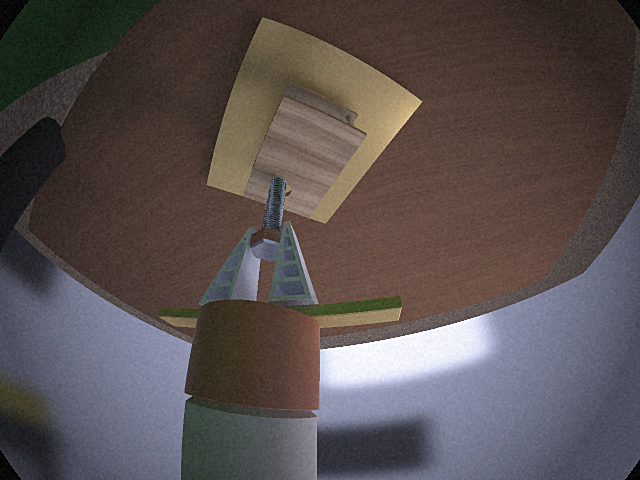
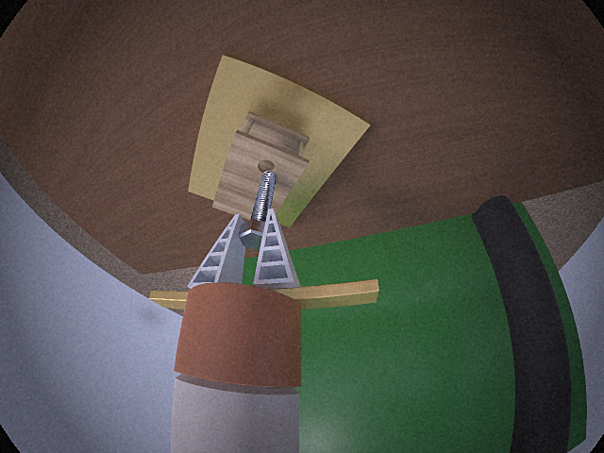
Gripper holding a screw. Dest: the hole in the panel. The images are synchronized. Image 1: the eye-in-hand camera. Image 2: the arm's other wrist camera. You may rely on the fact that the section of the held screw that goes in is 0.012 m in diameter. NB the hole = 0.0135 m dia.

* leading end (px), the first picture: (278, 182)
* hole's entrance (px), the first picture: (282, 190)
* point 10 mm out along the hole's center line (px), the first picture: (281, 198)
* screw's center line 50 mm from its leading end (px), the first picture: (270, 234)
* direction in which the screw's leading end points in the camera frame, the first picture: [-0.03, -0.79, 0.62]
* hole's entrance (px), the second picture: (266, 167)
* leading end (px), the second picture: (269, 176)
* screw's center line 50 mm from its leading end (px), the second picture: (258, 225)
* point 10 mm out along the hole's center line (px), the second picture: (264, 174)
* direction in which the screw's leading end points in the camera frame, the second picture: [0.03, -0.78, 0.62]
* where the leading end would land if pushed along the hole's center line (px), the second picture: (269, 175)
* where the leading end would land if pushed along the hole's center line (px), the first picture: (278, 181)
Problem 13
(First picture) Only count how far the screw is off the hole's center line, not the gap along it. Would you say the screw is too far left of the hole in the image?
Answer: Yes
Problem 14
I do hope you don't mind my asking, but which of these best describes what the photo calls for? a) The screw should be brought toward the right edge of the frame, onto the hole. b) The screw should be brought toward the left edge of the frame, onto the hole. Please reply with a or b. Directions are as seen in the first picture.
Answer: a
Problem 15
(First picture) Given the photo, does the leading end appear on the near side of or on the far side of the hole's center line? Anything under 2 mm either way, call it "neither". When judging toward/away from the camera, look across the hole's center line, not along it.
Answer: near side
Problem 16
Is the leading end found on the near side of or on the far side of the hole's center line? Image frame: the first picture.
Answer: near side
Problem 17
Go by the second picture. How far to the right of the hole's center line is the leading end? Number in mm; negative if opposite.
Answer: +4
